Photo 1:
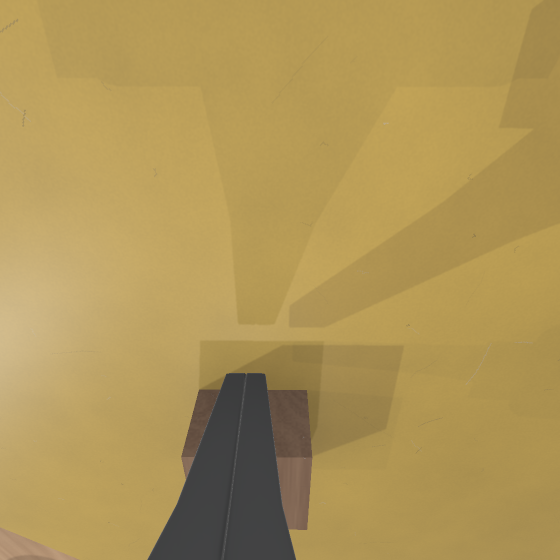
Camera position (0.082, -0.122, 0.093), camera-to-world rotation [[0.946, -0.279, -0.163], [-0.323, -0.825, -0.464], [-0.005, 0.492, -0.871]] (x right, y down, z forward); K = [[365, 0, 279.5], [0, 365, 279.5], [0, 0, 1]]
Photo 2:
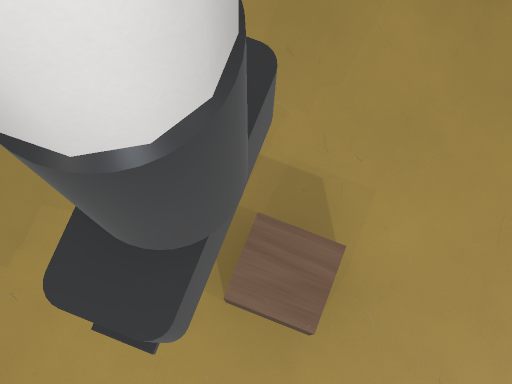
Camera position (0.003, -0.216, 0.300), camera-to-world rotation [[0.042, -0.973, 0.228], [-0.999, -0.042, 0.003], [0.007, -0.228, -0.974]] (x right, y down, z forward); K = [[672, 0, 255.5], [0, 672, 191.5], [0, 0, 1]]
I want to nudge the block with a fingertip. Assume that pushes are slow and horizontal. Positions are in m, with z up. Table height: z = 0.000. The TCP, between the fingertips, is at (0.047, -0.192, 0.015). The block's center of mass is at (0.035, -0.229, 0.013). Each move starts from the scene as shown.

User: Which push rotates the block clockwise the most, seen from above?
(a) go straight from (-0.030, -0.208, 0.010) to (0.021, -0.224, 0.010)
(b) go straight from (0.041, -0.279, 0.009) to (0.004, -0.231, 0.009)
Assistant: (b)

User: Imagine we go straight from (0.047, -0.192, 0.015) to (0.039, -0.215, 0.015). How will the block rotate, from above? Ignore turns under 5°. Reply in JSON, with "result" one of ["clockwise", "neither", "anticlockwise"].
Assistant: {"result": "neither"}

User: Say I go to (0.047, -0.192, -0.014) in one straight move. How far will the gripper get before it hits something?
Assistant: About 0.016 m

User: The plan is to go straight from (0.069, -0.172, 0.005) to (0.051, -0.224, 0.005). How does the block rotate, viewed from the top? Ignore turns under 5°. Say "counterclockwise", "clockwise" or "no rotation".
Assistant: clockwise

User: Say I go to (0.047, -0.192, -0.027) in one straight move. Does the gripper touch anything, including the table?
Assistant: Yes.

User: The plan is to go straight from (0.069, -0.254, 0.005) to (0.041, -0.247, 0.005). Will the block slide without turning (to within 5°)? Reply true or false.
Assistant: false

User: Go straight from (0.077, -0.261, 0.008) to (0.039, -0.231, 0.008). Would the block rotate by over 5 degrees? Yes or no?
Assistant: No

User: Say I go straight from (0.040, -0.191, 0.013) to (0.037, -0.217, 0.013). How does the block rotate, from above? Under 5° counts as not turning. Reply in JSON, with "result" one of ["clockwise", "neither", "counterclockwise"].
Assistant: {"result": "neither"}

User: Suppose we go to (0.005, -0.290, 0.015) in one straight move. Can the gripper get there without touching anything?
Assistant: No.

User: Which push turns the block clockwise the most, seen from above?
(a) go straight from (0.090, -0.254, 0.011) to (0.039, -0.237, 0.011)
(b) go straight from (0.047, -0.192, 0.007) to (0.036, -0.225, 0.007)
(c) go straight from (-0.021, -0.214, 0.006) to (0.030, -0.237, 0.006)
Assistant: (a)
